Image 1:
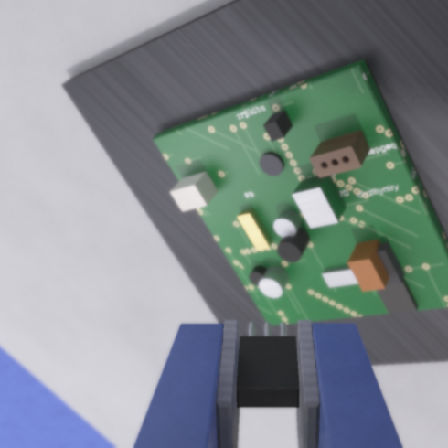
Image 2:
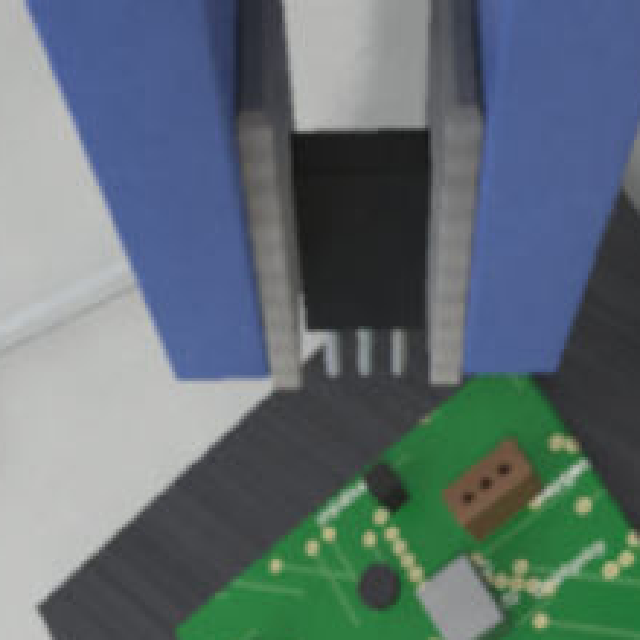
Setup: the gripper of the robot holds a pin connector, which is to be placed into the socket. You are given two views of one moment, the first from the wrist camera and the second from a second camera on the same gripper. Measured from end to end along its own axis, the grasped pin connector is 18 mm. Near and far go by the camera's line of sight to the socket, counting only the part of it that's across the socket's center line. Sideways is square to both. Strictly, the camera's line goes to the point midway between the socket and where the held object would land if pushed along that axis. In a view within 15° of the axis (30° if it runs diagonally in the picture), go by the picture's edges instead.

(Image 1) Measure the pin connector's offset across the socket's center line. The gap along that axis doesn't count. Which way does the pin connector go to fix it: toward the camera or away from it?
Toward the camera, 4.2 mm.
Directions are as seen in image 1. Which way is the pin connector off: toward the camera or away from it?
Away from the camera, 4.2 mm.
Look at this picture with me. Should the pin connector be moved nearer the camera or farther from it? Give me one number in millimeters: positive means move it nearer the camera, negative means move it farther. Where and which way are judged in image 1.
+4.2 mm
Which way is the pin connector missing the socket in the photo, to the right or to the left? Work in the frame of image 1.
It's missing it to the right.
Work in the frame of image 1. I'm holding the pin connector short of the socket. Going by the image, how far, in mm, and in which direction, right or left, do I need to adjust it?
4.4 mm, left
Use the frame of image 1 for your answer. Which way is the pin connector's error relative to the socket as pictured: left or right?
Right
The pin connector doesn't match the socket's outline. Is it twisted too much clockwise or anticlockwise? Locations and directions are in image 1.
clockwise
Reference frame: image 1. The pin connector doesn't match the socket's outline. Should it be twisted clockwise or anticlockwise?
anticlockwise
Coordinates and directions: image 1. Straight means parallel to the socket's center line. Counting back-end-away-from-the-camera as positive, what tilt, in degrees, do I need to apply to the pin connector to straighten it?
23 degrees
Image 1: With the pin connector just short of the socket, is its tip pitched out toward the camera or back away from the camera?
Back away from the camera
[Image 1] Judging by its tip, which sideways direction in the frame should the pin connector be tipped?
Right
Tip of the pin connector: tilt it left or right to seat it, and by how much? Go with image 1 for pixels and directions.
Right by 15°
